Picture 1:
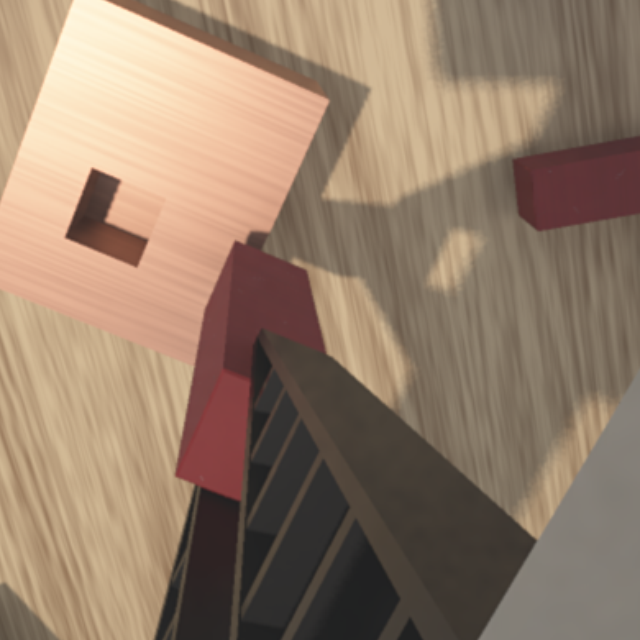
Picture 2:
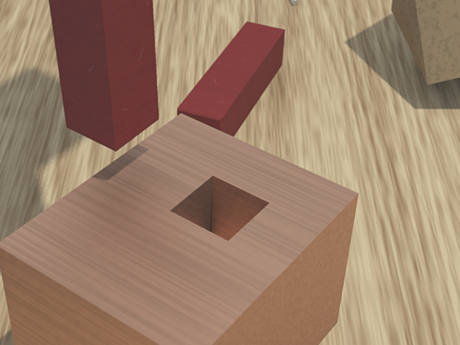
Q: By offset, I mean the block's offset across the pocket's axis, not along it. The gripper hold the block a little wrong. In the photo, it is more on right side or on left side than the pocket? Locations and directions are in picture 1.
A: Right side

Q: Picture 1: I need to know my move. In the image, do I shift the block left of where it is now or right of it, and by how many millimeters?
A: Left of it, 34 mm

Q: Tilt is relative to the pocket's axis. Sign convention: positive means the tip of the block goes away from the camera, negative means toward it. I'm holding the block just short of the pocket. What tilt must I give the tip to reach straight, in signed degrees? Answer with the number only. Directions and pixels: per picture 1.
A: -2

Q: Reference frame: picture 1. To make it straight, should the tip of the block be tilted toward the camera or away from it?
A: The tip should be tilted 2° toward the camera.

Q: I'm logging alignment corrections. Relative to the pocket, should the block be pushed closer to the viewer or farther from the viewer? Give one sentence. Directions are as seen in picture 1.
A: It should be pushed closer to the viewer.

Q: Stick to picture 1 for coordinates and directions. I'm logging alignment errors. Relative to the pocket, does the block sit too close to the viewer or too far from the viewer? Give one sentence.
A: It sits too far from the viewer.

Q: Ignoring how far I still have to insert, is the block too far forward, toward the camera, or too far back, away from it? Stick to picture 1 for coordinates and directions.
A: It's too far back.
